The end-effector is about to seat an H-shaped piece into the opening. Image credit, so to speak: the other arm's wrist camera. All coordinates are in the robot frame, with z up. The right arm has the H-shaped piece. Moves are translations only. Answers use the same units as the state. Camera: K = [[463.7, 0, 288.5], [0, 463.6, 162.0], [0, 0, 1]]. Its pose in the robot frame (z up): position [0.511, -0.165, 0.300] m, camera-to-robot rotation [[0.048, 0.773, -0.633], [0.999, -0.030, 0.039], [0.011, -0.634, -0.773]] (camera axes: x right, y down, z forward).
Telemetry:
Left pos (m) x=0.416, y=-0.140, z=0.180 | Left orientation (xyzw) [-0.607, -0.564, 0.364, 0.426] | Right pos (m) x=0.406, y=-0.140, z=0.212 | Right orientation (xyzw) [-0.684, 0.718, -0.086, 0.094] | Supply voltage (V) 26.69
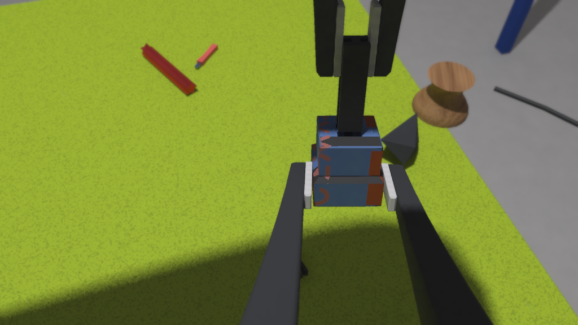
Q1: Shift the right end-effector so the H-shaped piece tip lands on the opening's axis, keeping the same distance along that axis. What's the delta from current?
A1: x=0.000, y=0.000, z=0.000

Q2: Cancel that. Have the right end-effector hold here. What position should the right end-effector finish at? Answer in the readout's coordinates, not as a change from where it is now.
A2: x=0.406, y=-0.140, z=0.212

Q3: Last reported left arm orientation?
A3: [-0.607, -0.564, 0.364, 0.426]
